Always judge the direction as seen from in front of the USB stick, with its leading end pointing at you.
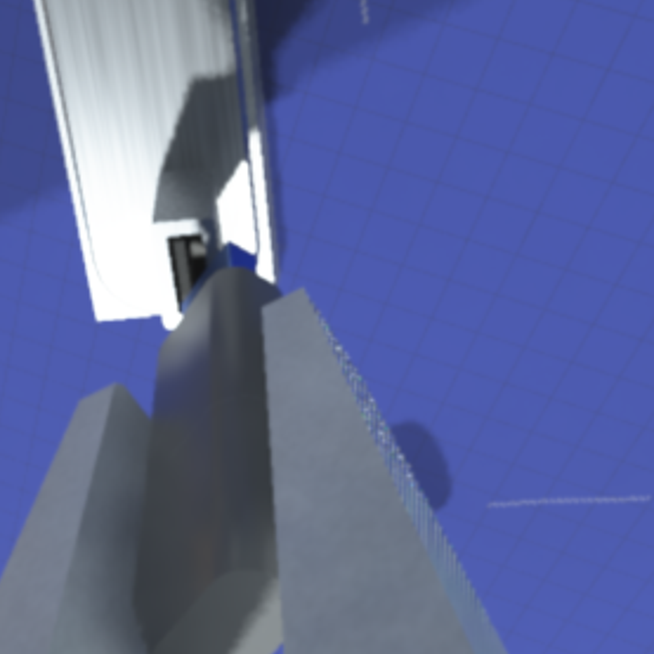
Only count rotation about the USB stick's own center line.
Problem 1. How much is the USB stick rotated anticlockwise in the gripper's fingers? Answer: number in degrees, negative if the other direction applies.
-27
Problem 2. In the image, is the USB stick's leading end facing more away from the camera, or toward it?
away
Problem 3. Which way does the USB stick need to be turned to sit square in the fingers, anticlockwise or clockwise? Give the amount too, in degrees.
anticlockwise, 27°
